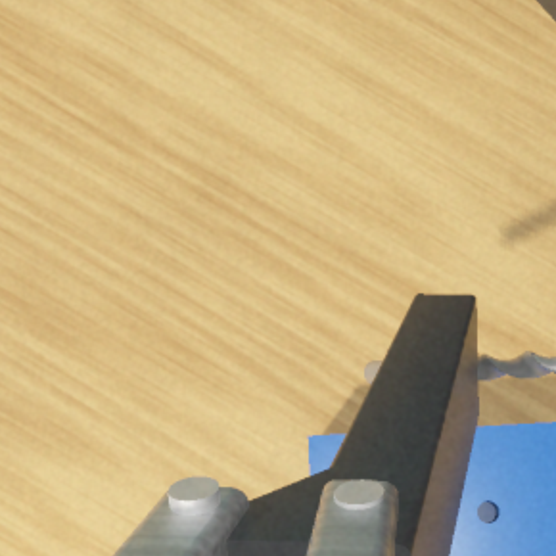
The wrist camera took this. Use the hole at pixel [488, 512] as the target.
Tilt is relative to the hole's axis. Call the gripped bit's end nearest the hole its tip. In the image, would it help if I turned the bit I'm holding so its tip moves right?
Yes
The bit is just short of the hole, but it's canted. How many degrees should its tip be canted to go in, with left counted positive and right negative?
-35°
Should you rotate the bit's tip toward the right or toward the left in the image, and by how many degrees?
Toward the right, 35°
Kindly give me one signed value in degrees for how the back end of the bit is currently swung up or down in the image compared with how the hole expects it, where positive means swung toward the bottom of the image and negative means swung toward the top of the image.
+3°
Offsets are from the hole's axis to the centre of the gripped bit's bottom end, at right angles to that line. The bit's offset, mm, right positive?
-19.0 mm
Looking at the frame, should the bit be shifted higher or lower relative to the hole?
Lower
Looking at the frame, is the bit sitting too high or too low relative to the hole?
Too high
